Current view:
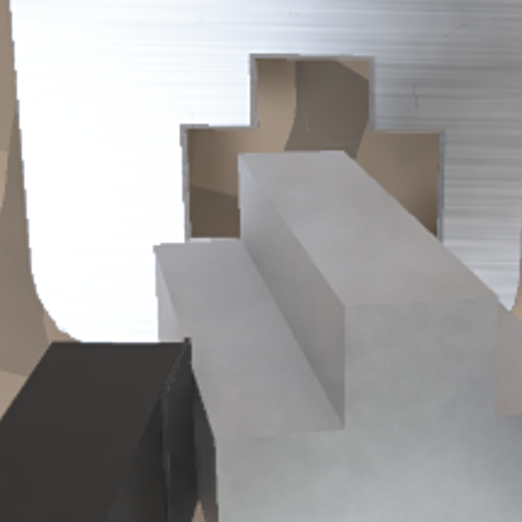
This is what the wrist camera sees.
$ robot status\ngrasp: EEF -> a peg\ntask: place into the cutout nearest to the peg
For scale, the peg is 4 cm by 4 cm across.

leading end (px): x=293, y=286
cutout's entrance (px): x=313, y=187
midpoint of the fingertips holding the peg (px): x=392, y=421
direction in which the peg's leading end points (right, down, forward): [-0.27, -0.34, 0.90]
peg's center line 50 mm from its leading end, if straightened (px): x=258, y=407
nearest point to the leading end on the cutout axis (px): x=291, y=255
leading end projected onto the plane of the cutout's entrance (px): x=315, y=213
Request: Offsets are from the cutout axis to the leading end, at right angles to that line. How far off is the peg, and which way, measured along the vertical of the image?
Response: 4.7 mm toward the bottom
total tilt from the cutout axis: 14°
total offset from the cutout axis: 4.7 mm
